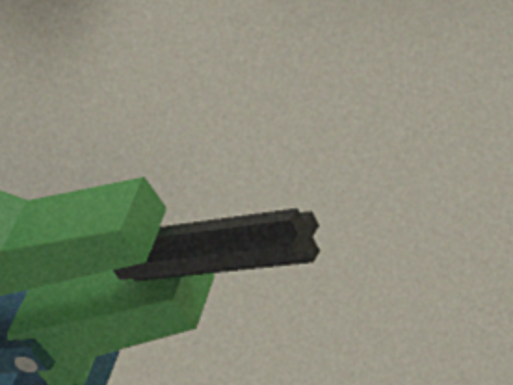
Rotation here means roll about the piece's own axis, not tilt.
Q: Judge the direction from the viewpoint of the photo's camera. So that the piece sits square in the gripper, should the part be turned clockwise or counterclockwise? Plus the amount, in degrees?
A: counterclockwise, 6 degrees
